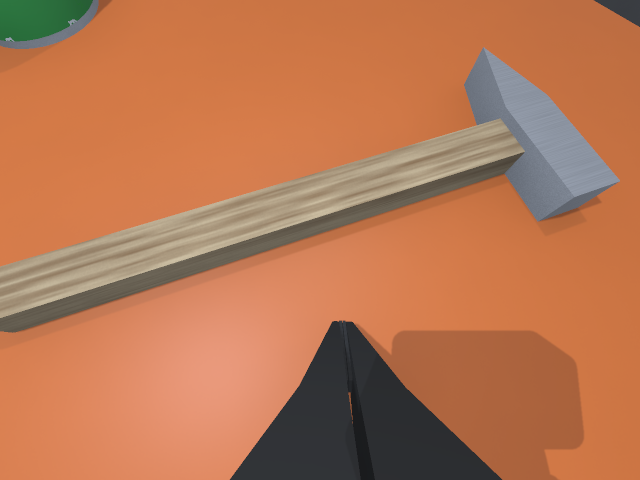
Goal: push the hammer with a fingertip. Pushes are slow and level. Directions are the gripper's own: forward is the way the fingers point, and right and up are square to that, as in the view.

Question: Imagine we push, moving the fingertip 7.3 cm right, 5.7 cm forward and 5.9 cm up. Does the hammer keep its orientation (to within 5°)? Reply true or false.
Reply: false

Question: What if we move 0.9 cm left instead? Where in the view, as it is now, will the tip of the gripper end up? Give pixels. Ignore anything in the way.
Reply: [319, 325]

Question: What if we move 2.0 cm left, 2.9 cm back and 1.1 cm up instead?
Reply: [285, 354]

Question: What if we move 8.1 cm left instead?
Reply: [142, 323]
